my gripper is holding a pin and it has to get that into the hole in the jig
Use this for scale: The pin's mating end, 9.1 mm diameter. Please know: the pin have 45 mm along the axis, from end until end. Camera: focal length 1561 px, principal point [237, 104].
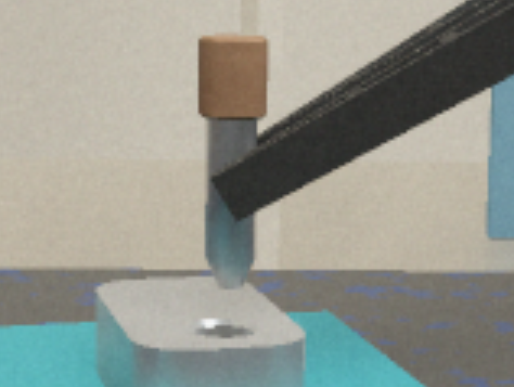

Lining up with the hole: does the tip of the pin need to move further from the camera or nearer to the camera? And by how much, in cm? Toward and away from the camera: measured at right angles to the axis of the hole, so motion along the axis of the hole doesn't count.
Can't tell exactly from this view: somewhere between 0.4 cm nearer and 0.6 cm further. I'd look again from closer, or from another side.
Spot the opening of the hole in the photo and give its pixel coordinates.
[224, 328]
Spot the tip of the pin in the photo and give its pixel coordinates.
[229, 286]
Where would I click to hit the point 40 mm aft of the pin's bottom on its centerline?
[233, 65]
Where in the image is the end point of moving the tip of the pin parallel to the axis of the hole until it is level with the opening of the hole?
[229, 328]
